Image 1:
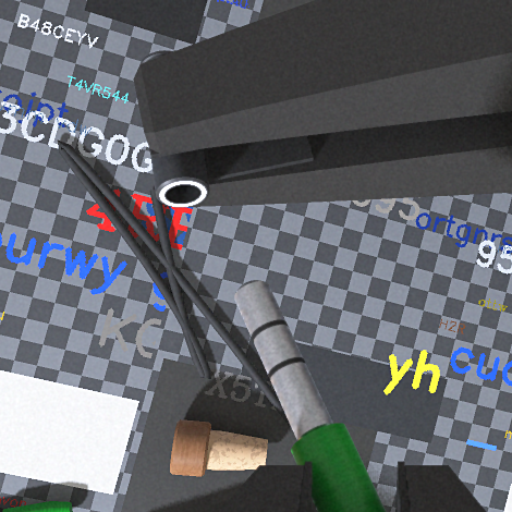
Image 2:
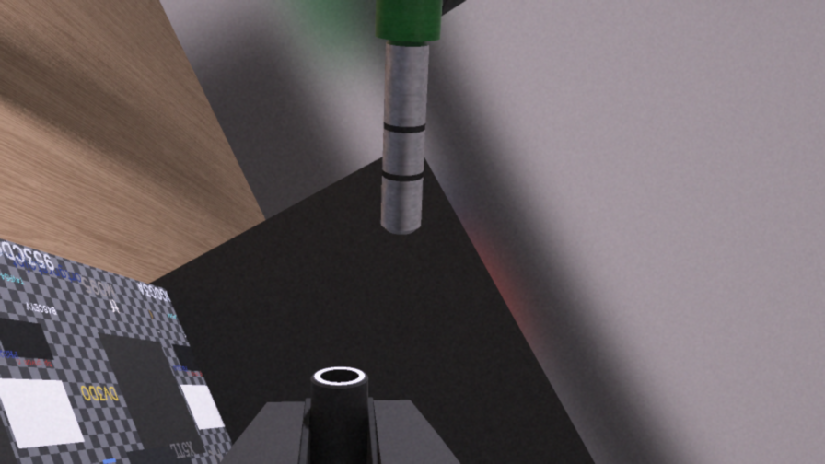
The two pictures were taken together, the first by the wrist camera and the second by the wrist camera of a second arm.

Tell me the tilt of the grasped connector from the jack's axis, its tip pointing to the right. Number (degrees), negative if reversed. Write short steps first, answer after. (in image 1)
Tip at (249,287)
30 mm back along its center line: (318,438)
If it were straight, that would be at (278,451)
The difference has a component of 42.0 px to the right
At about 6.37 px/mm, that's 42.0 / 6.37 = 6.6 mm
Its rear end leans asin(6.6 / 30) = 13° that way, so its tip points to the left
So: -13
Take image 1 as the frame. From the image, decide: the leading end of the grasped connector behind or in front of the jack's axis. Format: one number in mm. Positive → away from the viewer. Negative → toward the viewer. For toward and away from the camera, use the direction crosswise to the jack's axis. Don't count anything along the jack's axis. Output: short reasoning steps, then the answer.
Image 1: tip at (249,287), jack at (183,194)
Image 2: tip at (400,229), jack at (339,375)
Let g be the gap along the axis, d the offset away from image 1's camera, and s the offset to the right in image 1
s ≈ 9.1 mm
In image 1 it looks 17.3 mm out along the axis: 0.83 g + 0.56 d - 0.02 s = 17.3
In image 2 it looks 9.5 mm across the axis (right is positive): -1.0 d - 0.05 s = 9.5
Solving: g = 27.8 mm, d = -10.0 mm
So: -10.0
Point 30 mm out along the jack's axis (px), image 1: (202,331)
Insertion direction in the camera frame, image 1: [-0.25, -0.86, 0.44]
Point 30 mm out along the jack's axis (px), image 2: (341,207)
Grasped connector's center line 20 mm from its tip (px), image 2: (405,105)
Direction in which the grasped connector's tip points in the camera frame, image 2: [-0.04, 0.93, 0.37]
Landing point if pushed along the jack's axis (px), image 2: (397,395)
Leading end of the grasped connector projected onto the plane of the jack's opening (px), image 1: (227,158)
